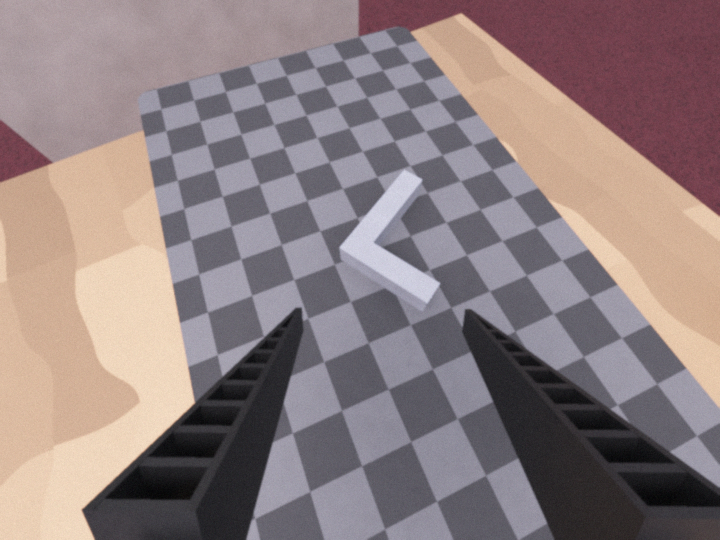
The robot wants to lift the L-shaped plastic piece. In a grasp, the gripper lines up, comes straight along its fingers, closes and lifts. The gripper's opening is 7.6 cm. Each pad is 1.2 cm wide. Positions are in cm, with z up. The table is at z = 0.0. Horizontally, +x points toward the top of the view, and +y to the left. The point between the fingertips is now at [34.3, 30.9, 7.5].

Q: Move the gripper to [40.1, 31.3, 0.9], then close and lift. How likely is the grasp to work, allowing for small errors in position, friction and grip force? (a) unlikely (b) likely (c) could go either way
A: a
